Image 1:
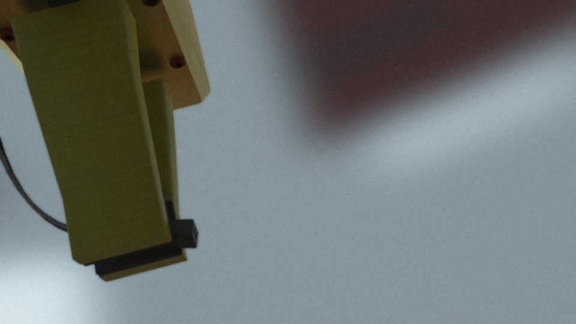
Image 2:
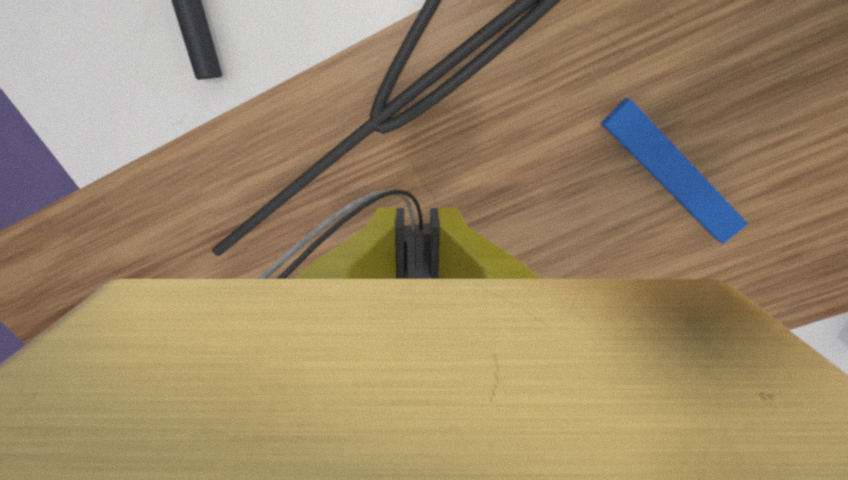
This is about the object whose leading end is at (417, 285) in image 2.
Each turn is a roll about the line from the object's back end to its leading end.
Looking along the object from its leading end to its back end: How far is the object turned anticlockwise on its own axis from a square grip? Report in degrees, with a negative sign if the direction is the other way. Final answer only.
-11
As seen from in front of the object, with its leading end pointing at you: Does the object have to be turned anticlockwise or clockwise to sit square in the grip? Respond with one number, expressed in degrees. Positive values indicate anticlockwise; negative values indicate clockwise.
11
